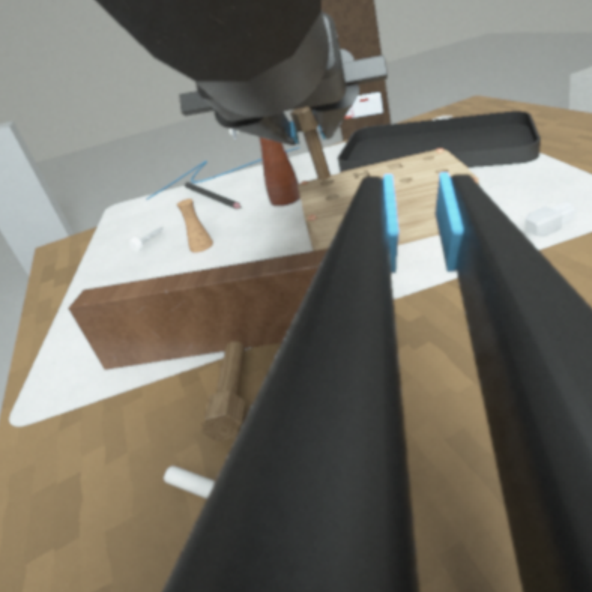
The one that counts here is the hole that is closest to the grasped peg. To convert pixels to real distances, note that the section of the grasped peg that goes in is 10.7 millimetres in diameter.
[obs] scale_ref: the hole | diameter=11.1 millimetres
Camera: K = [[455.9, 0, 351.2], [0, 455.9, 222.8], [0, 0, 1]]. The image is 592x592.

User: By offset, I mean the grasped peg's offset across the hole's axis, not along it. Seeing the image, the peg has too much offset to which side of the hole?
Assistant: The left

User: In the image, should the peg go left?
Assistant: No

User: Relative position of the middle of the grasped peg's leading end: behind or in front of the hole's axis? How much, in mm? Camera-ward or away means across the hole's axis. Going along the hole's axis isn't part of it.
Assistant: Hard to tell from this view: somewhere between 6 mm in front and 6 mm behind. I'd look again from closer, or from another side.

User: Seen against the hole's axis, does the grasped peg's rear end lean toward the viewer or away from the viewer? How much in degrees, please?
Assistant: 1.6° away

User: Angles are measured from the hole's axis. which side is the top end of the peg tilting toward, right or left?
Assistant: left

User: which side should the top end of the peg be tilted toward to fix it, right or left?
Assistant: right

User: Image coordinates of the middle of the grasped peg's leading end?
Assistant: (324, 177)

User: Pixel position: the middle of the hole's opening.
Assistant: (332, 197)

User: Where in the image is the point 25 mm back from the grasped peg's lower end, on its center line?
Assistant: (314, 145)

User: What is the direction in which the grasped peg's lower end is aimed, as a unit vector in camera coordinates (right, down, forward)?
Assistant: [0.26, 0.86, 0.44]

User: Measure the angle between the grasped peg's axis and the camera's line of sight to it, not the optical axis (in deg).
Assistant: 70.4

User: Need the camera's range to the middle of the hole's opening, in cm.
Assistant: 34.8 cm

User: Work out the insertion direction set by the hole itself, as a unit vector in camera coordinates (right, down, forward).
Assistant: [0.17, 0.87, 0.46]

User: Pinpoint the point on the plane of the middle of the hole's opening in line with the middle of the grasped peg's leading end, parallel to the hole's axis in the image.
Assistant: (329, 198)

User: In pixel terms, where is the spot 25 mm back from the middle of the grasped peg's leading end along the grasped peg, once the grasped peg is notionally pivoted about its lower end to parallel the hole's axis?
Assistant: (317, 145)
